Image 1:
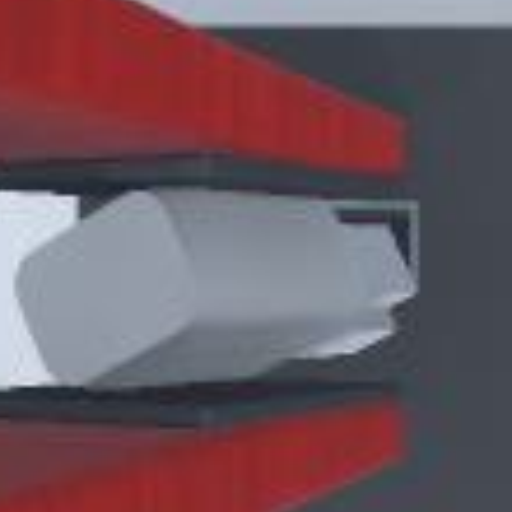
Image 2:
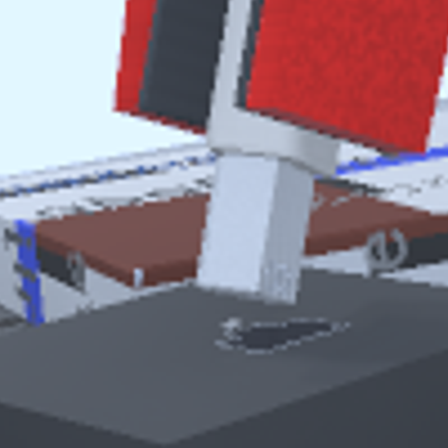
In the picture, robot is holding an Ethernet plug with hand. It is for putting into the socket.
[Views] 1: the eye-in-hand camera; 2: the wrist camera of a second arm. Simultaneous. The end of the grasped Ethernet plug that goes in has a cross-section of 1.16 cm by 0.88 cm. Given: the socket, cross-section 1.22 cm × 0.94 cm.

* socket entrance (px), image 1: (347, 244)
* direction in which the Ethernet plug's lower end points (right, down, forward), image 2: [-0.16, 0.98, -0.10]

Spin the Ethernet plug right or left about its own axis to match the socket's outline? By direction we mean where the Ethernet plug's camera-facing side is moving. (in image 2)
left

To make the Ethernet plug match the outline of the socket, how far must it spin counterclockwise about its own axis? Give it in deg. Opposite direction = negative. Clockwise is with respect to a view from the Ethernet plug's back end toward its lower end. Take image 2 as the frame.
-26
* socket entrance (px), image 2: (282, 335)

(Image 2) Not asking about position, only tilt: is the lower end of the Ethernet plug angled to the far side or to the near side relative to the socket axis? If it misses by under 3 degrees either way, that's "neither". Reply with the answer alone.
near side
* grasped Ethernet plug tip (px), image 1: (352, 287)
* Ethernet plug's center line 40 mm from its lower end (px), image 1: (121, 289)
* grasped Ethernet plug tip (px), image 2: (248, 295)

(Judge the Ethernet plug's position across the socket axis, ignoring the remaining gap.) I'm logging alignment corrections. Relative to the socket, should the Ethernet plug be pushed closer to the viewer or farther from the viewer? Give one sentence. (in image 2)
It should be pushed closer to the viewer.

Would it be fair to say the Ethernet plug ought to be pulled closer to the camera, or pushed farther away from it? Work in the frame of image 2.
pulled
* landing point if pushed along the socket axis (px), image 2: (252, 332)
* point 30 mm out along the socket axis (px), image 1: (325, 221)
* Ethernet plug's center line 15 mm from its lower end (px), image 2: (270, 163)

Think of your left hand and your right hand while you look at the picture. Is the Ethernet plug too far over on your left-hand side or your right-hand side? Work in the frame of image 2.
It's too far over on the left-hand side.

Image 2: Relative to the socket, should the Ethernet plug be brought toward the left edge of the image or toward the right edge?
It should be brought toward the right edge.
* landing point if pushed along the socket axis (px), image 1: (354, 289)

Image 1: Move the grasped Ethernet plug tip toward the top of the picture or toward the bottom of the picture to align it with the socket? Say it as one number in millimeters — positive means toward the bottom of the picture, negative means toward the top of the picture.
-4
